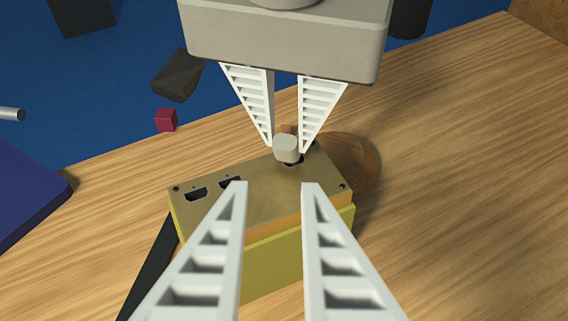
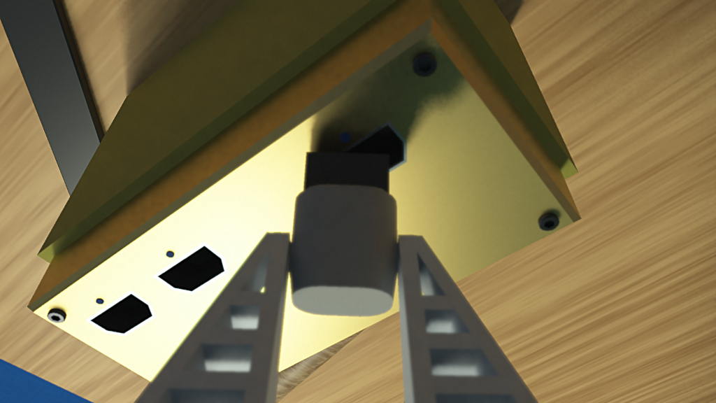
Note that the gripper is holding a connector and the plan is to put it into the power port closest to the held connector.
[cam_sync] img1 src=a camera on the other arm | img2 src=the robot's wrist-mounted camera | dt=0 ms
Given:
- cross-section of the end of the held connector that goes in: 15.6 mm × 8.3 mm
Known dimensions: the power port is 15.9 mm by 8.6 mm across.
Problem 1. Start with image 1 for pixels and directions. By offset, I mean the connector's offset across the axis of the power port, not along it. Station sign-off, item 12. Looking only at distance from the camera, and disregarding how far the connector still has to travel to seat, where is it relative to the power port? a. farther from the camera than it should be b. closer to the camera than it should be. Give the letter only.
a
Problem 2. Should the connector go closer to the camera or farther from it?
Closer
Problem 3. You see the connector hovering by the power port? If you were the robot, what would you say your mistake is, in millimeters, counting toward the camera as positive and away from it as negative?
-0.9 mm
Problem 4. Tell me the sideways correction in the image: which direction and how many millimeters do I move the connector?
Right, 4.0 mm
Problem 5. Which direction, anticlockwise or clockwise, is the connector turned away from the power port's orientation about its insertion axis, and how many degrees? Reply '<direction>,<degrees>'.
clockwise,40
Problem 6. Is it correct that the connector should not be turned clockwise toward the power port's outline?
Yes
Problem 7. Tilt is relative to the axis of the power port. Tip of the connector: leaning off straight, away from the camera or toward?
Away
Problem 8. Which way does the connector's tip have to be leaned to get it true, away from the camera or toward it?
Toward
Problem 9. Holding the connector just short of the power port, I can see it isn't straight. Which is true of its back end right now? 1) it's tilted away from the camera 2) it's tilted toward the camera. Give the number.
2
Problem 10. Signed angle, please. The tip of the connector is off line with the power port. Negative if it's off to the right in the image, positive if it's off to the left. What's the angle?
-6°
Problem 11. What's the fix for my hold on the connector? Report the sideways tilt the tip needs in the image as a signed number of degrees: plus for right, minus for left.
-6°
